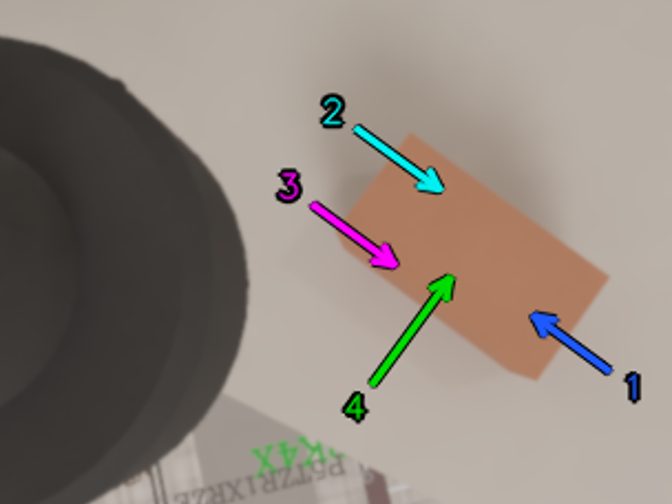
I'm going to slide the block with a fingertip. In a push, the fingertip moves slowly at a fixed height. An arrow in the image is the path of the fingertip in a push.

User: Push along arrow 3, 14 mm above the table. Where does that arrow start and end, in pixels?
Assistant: From (314, 205) to (393, 264)

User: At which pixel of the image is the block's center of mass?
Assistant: (463, 261)

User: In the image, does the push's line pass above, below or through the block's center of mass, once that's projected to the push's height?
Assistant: Below it

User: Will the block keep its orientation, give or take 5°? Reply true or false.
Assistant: false
